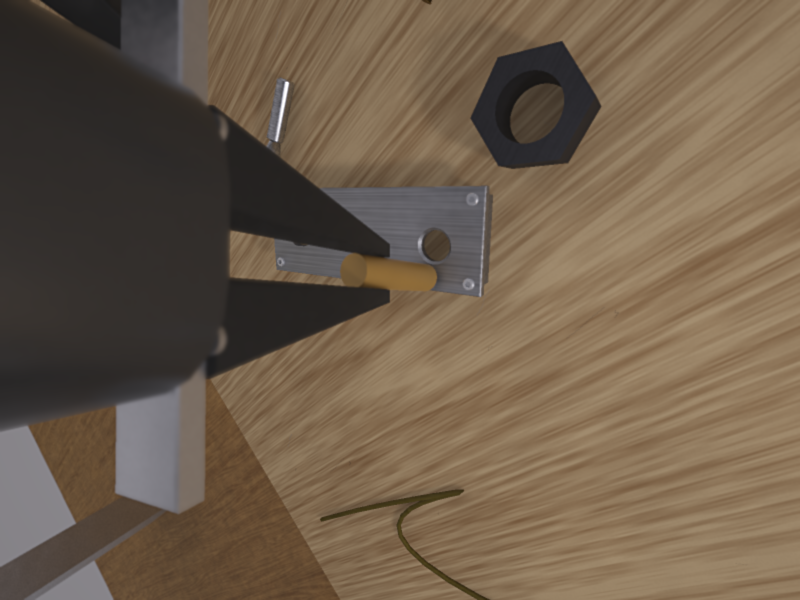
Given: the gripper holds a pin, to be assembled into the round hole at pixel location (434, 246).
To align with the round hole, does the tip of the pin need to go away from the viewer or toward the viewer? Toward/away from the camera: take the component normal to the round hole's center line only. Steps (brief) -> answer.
Tip at [424, 277], round hole at [434, 246]
Gap along the axis ≈ 1.6 mm
Pushed straight in, it lands at [426, 277]
Its miss has a component of 16.3 px away from the viewer
Scale that way ≈ 1.93 px/mm
Offset = 16.3 / 1.93 = 8.4 mm
Final answer: toward
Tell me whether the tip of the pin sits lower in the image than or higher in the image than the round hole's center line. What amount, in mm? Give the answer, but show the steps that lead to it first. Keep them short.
Tip at [424, 277], round hole at [434, 246]
Gap along the axis ≈ 1.6 mm
Pushed straight in, it lands at [426, 277]
Its miss has a component of 27.2 px toward the bottom of the picture
Scale that way ≈ 2.17 px/mm
Offset = 27.2 / 2.17 = 12.5 mm
Final answer: lower, 12.5 mm
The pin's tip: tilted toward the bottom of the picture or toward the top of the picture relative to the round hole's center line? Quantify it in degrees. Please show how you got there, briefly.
Tip at [424, 277]
50 mm back along its center line: [355, 270]
If it were straight, that would be at [361, 301]
The difference has a component of 31.0 px toward the top of the picture
At about 2.78 px/mm, that's 31.0 / 2.78 = 11.2 mm
Its back end leans asin(11.2 / 50) = 13° that way, so its tip points toward the bottom of the picture
Final answer: down, 13 degrees
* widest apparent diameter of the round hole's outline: 32 px
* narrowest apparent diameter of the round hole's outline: 28 px
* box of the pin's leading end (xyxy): [413, 264, 436, 291]
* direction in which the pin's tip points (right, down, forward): [0.56, 0.01, 0.83]
